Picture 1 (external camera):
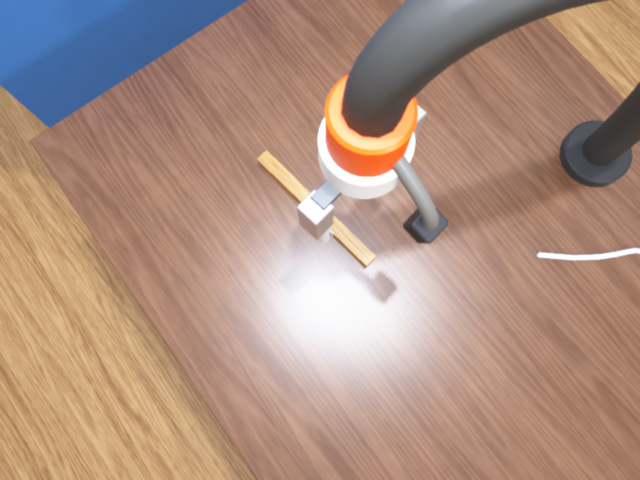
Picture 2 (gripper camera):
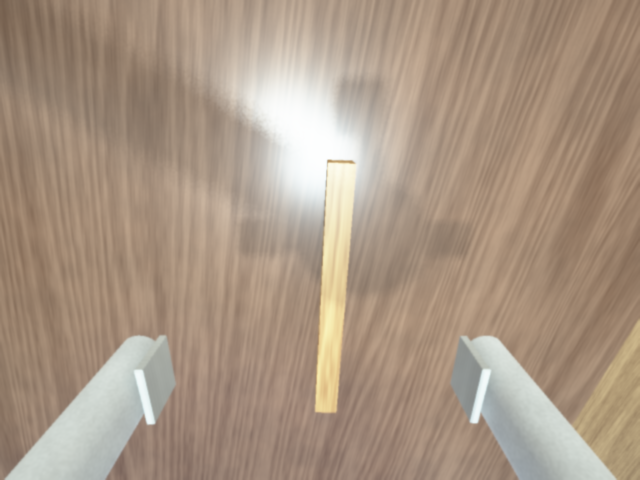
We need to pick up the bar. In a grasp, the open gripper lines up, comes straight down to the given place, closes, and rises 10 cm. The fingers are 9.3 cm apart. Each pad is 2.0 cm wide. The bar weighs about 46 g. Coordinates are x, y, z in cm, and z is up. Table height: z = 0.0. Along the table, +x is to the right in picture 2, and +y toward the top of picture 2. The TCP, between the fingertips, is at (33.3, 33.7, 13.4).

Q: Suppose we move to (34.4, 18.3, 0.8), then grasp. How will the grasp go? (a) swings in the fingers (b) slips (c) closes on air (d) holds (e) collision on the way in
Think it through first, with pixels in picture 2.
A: Open fingertips: (275, 398) and (381, 398)
Their height above the table: 0.8 cm
Way in: clear.
The fingers overlap it by 1.4 cm from their tips.
Width at the pads: 1.7 cm
Once gripped, the pads press on it head-on.
Weight: about 46 g
Center of mass: (331, 299), 9.9 cm horizontally from the middle of where it's gripped
The pads can hold that.
Answer: d
